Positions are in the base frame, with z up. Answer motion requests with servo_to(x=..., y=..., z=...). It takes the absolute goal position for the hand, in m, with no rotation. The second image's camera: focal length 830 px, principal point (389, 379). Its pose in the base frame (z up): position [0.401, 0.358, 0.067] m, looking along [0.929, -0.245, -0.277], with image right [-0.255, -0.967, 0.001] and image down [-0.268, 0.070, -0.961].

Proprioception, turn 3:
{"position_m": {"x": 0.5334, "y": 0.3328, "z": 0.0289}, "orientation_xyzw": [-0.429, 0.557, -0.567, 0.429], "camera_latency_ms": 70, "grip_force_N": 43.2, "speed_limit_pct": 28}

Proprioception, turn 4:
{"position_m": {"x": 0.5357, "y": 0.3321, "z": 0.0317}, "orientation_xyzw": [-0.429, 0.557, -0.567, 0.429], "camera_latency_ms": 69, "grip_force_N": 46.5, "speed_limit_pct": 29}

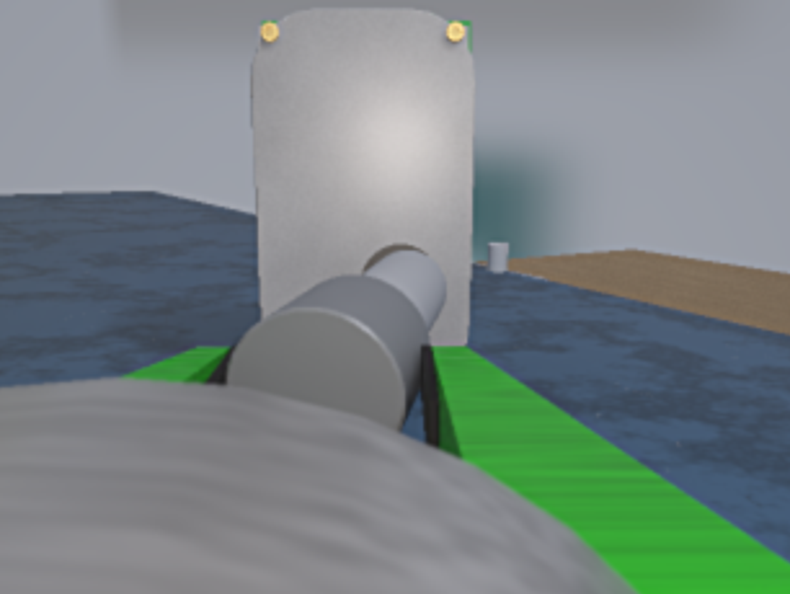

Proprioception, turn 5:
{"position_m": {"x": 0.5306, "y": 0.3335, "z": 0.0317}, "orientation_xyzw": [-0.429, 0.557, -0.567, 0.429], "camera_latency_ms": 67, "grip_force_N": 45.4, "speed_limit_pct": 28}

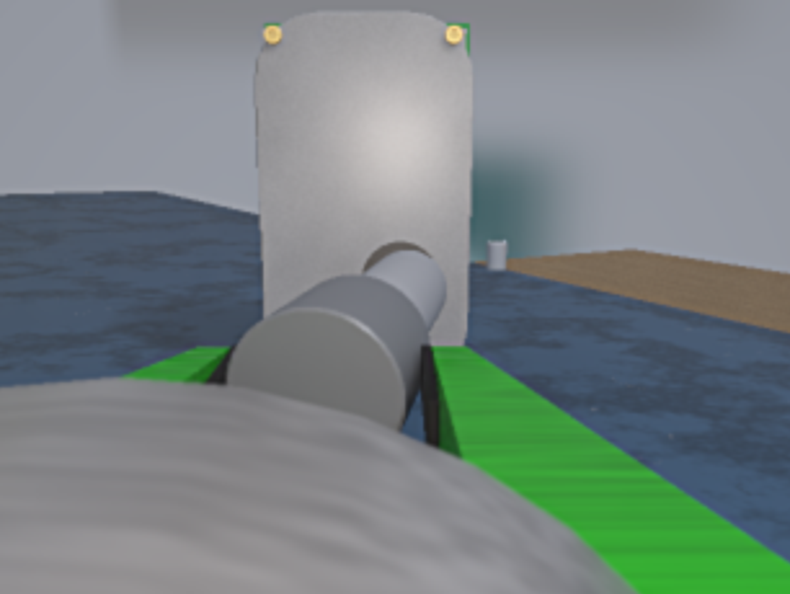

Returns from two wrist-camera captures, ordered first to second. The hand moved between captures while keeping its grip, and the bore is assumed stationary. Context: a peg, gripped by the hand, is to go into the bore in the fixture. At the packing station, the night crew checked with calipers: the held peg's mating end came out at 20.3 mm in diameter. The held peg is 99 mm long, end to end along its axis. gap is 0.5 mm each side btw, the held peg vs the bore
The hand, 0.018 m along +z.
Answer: servo_to(x=0.5306, y=0.3335, z=0.0497)

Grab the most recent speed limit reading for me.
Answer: 28%

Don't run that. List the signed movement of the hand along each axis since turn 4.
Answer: {"x": -0.0051, "y": 0.0014, "z": 0.0000}
